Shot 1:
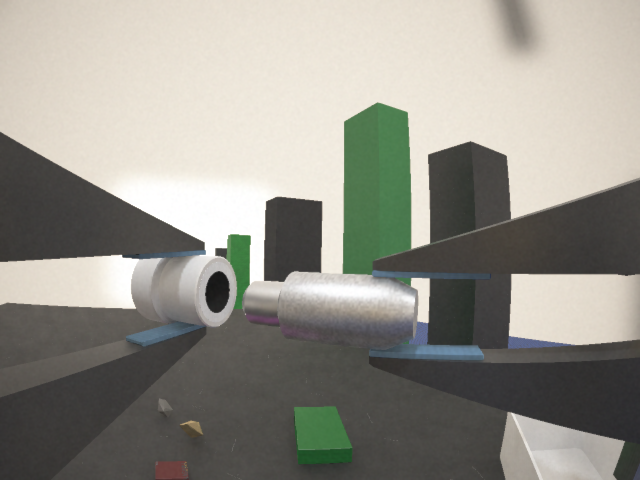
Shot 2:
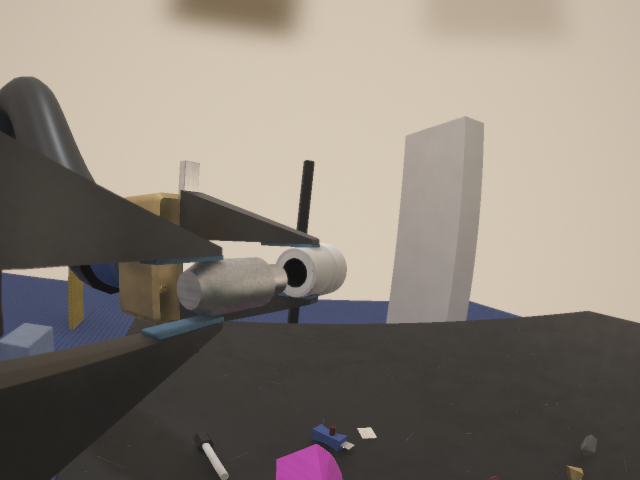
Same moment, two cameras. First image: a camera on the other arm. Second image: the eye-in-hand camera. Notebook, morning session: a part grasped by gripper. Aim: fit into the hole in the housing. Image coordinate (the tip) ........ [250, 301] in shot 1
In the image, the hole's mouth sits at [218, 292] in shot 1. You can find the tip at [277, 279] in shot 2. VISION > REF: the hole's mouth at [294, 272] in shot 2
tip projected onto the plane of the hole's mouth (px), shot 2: [293, 276]

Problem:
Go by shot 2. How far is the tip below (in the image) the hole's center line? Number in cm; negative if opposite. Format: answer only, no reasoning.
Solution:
+0.2

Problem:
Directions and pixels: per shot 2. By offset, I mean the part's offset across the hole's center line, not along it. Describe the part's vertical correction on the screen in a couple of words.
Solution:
Move it up
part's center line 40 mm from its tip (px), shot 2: [205, 288]
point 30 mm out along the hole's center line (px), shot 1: [308, 301]
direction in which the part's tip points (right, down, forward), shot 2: [0.52, 0.01, 0.86]
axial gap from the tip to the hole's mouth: 1.2 cm
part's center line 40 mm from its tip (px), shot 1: [388, 312]
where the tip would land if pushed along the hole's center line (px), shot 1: [217, 297]

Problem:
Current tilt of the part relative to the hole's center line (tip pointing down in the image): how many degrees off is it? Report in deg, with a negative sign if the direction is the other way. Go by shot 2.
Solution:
+0.6

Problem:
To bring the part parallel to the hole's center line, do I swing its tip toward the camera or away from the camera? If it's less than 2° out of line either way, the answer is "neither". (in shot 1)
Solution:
neither
